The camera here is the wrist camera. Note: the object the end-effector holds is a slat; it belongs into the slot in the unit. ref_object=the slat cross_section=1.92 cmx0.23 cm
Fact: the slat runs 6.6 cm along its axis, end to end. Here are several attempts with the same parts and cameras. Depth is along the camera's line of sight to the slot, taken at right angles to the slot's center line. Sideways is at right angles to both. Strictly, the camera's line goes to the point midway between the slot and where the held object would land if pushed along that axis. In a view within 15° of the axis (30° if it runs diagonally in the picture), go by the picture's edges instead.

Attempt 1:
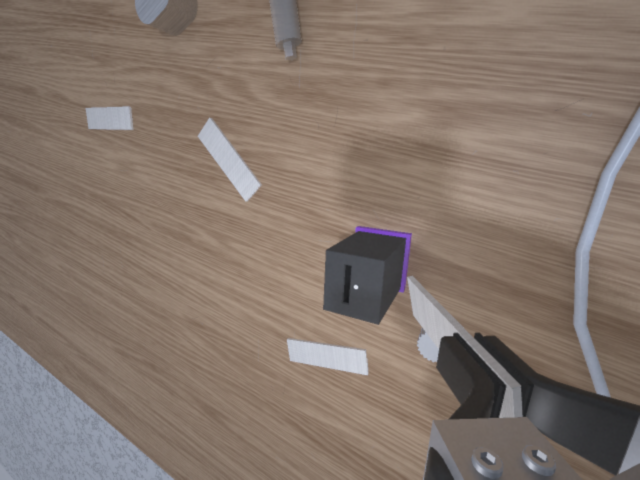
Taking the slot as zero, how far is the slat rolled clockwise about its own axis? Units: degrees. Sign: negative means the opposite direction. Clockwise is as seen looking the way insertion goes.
-15.3

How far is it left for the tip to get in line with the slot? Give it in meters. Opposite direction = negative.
0.032

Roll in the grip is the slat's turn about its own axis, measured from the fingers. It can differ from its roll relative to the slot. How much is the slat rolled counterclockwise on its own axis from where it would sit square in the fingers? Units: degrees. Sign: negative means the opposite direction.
15.3

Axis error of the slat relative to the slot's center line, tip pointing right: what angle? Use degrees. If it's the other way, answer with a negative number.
-30.9

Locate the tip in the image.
[412, 295]

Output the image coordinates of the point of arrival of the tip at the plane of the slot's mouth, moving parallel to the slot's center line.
[413, 294]

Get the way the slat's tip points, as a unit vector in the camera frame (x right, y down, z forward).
[-0.08, -0.26, 0.96]

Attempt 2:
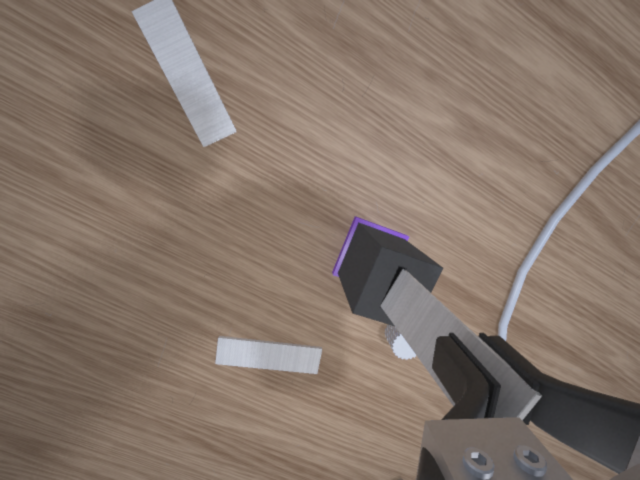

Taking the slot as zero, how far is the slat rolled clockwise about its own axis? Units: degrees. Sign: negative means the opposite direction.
6.3

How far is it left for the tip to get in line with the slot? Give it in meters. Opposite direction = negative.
0.000

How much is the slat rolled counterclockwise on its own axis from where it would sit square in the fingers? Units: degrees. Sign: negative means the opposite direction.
-25.0

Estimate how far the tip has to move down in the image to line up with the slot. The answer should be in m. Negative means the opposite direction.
0.000

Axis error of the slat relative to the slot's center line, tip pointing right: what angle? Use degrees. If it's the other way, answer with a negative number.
-7.7

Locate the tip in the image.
[393, 288]

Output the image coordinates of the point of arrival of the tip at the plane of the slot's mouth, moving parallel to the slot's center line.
[393, 288]

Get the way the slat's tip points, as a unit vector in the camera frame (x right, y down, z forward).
[-0.21, -0.34, 0.92]

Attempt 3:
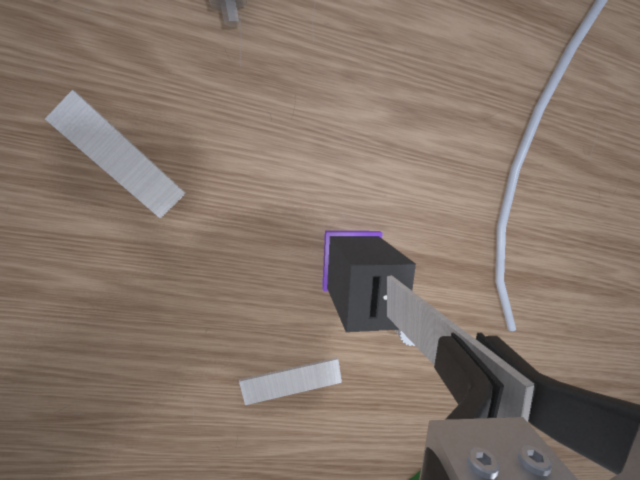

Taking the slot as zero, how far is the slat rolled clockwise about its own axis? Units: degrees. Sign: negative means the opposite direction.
-6.3

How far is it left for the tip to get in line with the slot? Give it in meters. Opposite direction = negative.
0.005

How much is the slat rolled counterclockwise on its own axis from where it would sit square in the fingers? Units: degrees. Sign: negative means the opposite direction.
6.3

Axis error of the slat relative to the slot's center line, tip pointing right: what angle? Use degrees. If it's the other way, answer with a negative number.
-5.2

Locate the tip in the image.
[389, 296]

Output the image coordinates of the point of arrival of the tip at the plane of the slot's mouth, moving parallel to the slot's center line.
[385, 291]

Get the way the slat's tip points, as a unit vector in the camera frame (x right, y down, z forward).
[-0.27, -0.26, 0.93]

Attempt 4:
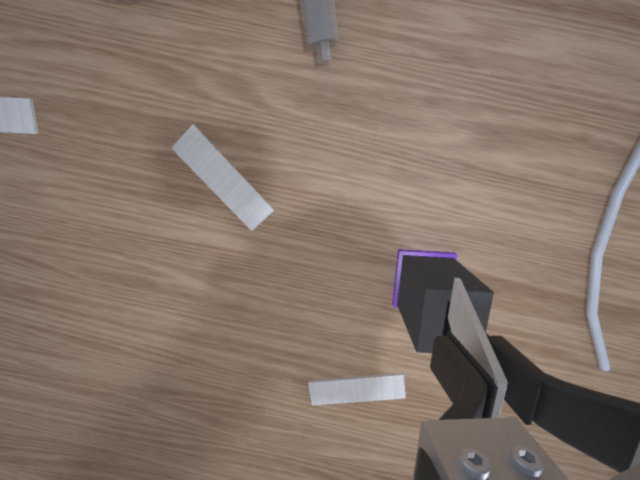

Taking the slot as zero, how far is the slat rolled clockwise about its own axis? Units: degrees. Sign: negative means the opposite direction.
0.0

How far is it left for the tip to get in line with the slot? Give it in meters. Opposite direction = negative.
0.008

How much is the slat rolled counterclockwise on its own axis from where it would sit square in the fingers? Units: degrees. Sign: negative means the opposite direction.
0.0

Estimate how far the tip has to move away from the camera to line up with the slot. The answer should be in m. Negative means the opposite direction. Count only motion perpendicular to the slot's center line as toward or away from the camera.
0.010

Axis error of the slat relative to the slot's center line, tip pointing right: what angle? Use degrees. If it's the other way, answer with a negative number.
9.3

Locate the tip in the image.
[453, 298]

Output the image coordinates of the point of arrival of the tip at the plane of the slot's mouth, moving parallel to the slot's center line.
[452, 296]

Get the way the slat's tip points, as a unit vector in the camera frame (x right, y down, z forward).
[0.27, -0.24, 0.93]

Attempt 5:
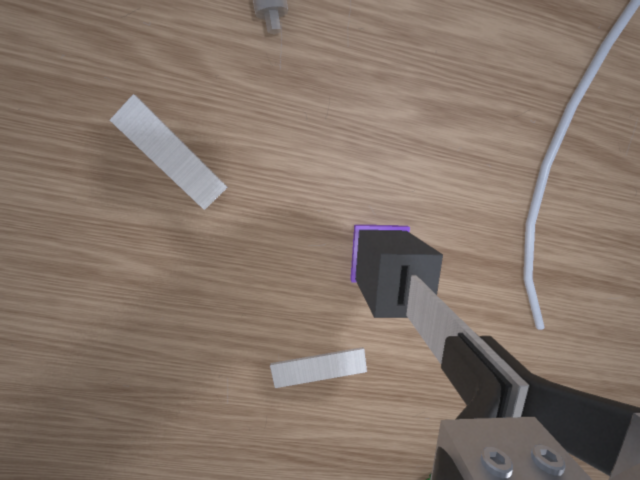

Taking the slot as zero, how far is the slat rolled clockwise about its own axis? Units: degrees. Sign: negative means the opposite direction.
0.0

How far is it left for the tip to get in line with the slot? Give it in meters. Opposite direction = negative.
0.000

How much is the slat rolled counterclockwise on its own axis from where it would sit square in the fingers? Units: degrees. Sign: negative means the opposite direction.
0.0

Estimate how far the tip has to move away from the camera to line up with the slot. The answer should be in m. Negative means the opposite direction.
0.000

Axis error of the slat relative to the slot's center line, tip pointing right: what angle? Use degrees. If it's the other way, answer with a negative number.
0.0

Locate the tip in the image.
[411, 295]

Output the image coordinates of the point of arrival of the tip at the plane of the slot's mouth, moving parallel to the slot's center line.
[402, 285]

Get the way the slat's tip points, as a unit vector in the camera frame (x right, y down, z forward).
[-0.08, -0.26, 0.96]

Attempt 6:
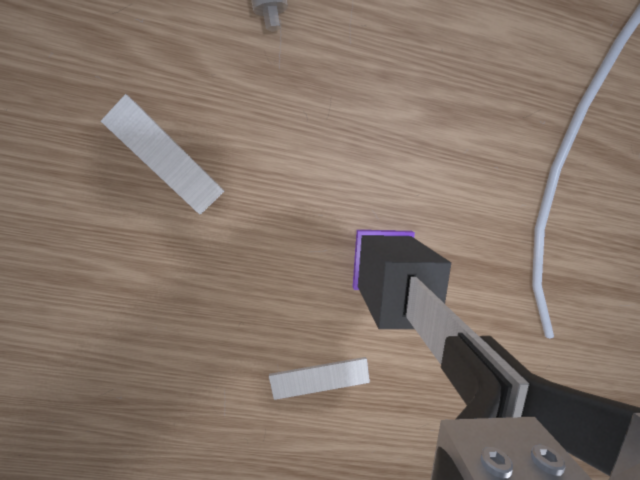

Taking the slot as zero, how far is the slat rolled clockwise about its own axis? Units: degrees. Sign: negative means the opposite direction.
0.0

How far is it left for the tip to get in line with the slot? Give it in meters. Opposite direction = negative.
0.000

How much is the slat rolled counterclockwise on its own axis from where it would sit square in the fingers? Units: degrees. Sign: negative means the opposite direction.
0.0

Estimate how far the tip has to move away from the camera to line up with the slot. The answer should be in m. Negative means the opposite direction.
0.000

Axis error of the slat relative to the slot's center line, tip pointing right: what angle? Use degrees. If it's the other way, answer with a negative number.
-0.3

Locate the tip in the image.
[410, 297]

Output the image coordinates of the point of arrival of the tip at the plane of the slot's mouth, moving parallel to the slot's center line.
[409, 294]

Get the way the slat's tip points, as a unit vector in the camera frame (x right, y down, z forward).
[-0.08, -0.25, 0.97]

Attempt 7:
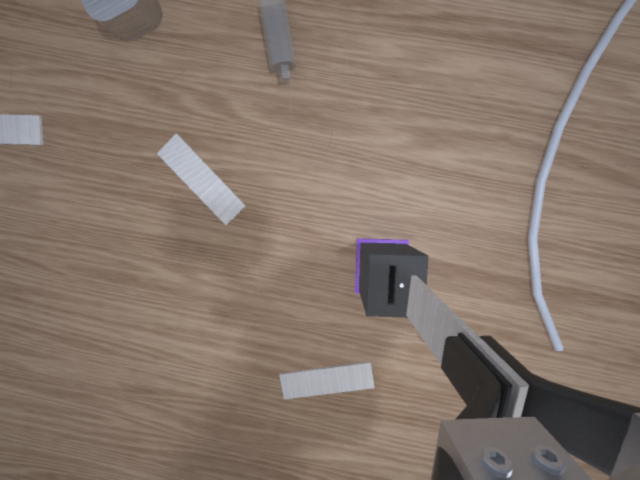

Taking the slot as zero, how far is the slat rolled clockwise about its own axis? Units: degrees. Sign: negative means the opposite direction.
0.9

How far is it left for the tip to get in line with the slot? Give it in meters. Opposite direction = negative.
0.004

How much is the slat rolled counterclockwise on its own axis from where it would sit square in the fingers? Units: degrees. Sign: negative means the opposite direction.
0.0

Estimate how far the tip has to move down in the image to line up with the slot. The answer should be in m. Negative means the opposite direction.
0.001

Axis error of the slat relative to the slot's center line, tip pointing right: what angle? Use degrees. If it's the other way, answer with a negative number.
-7.1

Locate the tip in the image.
[411, 295]

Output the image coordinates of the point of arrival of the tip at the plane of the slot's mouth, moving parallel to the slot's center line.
[400, 283]

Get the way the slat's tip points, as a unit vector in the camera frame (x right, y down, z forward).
[-0.08, -0.26, 0.96]

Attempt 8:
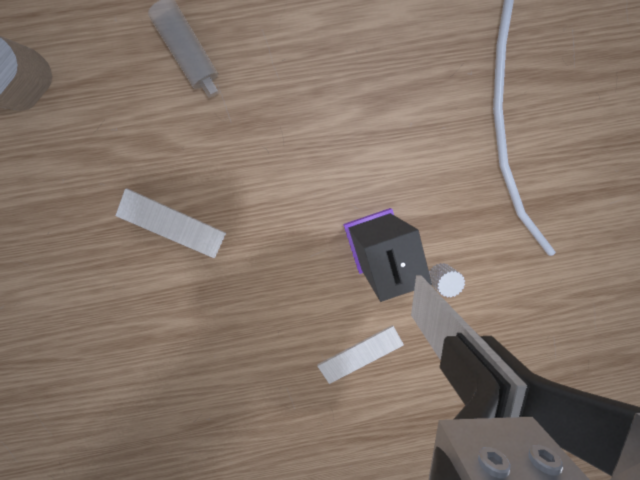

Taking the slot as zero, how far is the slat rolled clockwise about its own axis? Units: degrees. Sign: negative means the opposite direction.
20.7

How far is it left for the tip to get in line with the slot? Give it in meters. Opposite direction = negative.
0.001

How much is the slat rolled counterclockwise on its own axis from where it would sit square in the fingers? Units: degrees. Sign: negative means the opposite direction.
0.0

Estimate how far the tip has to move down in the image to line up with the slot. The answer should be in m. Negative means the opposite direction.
-0.002

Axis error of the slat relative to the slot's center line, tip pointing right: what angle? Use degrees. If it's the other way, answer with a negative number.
2.3

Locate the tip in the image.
[415, 295]

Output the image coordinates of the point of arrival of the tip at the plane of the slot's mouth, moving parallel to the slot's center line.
[394, 271]

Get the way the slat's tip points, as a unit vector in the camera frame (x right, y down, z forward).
[-0.04, -0.26, 0.96]
